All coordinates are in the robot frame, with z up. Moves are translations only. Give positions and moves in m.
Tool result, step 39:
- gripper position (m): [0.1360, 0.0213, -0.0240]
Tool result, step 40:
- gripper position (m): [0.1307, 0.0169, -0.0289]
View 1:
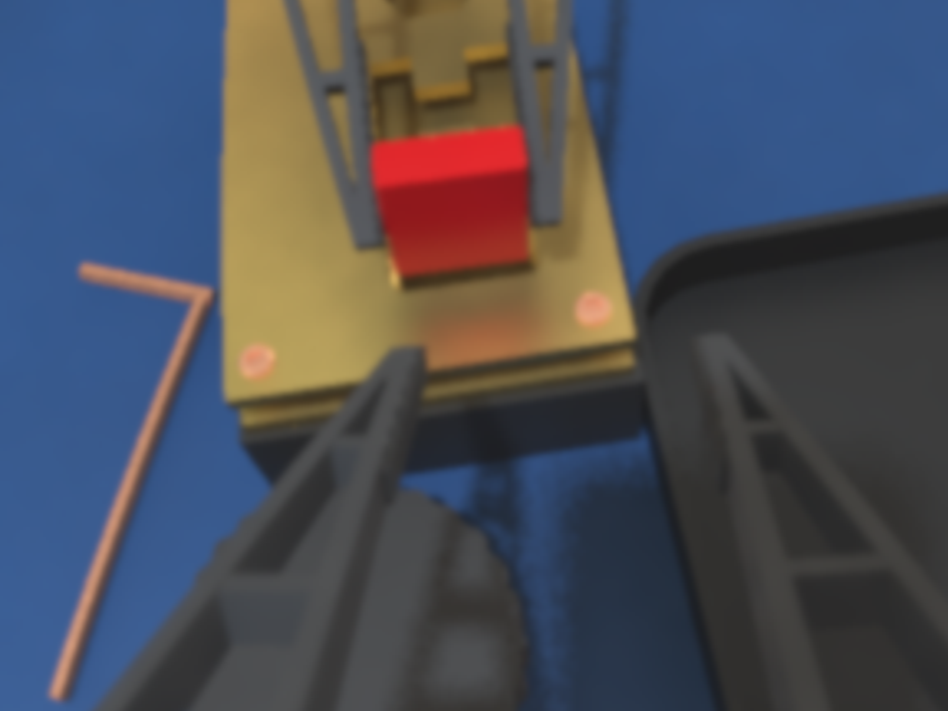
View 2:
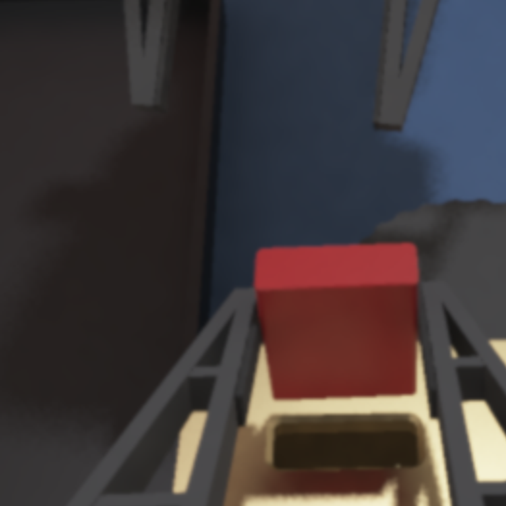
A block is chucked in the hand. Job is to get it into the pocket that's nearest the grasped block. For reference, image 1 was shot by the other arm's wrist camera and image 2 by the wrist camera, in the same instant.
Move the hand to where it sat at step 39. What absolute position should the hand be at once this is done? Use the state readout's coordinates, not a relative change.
[0.1360, 0.0213, -0.0240]
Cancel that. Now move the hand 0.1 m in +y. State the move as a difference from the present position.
[0.0000, 0.1000, 0.0000]
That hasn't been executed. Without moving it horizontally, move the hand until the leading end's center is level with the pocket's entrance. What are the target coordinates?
[0.1307, 0.0169, -0.0380]
